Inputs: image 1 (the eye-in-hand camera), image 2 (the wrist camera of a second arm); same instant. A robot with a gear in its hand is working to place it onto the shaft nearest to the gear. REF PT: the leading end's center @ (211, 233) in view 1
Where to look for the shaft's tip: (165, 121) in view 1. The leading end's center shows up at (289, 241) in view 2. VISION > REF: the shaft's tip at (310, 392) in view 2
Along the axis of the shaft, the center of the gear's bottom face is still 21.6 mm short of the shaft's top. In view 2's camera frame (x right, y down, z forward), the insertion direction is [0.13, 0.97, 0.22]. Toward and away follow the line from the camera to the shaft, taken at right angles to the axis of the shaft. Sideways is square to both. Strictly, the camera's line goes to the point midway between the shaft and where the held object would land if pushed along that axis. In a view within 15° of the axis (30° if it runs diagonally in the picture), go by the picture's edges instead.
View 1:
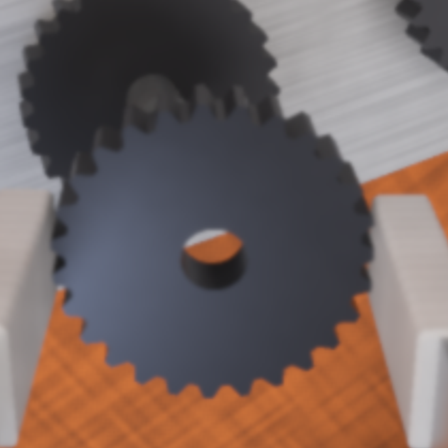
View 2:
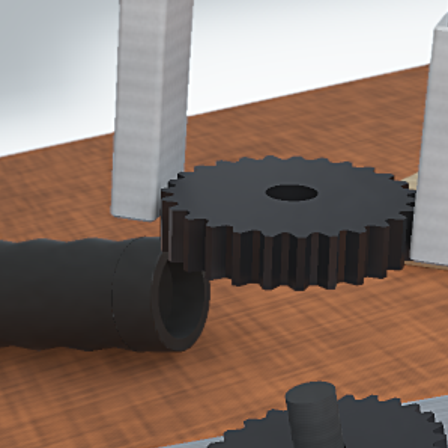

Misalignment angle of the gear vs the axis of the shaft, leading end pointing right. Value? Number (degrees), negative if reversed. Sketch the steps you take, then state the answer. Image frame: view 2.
Leading end at (289, 241)
10 mm back along its center line: (292, 180)
If it were straight, that would be at (280, 179)
The difference has a component of 11.9 px right
At about 6.59 px/mm, that's 11.9 / 6.59 = 1.8 mm
Its back end leans asin(1.8 / 10) = 10° that way, so its leading end points left
=> -10
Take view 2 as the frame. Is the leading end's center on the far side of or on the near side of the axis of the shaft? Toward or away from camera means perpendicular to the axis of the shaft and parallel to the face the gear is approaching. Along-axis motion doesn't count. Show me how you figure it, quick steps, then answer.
View 2: leading end at (289, 241), shaft at (310, 392)
View 1: leading end at (211, 233), shaft at (165, 121)
Let g be the gap along the axis, d the offset away from view 2's camera, and s the offset to the right in view 2
s ≈ 0.5 mm
In view 2 it looks 23.0 mm out along the axis: 0.92 g + 0.4 d = 23.0
In view 1 it looks 15.1 mm out along the axis: 0.37 g + 0.91 d - 0.19 s = 15.1
Solving: g = 21.5 mm, d = 7.9 mm
=> Far side
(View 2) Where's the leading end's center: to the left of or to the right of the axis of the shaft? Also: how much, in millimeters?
Right, 0.5 mm
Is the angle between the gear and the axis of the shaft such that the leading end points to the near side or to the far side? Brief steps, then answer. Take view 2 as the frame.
If it were straight, the gear would be seen about 73° from end-on
It's seen about 70° from end-on
Its back end leans 73 - 70 = 3° to the near side, so its leading end points to the far side
=> Far side
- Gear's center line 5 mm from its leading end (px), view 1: (213, 250)
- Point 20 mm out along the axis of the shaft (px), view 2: (290, 268)
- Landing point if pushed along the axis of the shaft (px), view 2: (310, 371)
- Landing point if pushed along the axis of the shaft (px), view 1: (177, 172)
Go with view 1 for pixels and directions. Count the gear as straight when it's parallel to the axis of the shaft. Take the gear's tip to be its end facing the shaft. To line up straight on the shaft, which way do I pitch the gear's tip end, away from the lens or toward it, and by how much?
Toward the lens, 6°
